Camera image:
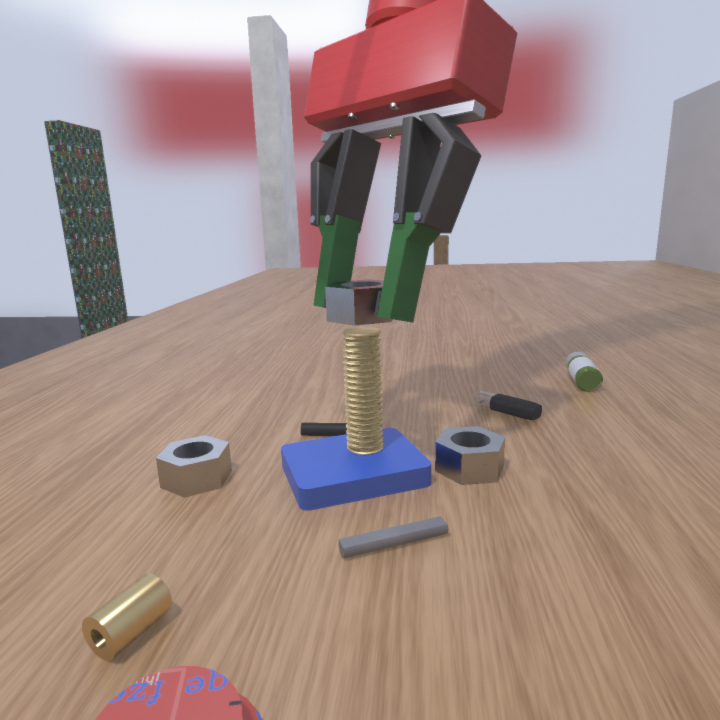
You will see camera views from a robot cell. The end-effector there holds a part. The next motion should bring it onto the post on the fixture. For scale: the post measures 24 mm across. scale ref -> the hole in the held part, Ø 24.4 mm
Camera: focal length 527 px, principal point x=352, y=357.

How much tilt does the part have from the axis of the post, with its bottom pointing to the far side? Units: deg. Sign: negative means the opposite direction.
0
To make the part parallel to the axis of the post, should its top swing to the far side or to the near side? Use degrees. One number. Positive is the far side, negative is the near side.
0
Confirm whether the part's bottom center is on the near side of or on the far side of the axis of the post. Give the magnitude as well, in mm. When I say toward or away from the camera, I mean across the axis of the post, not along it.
Unclear from this view: somewhere between 6.0 mm to the near side and 6.0 mm to the far side. A closer look or another angle would help.
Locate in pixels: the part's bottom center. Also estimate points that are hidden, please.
x=362, y=318
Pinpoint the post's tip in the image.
x=361, y=330
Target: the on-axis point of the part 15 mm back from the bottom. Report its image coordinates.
x=361, y=293
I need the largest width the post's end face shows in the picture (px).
36
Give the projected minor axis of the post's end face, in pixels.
8
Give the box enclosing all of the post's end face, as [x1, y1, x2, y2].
[343, 326, 379, 334]
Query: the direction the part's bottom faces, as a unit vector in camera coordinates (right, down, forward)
[0.03, 0.96, 0.26]
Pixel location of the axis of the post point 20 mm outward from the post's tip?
x=360, y=297
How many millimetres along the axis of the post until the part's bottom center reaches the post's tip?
7.3 mm
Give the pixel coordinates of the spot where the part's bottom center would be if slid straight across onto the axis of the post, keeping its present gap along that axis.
x=361, y=318
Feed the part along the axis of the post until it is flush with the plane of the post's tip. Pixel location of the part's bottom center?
x=362, y=330
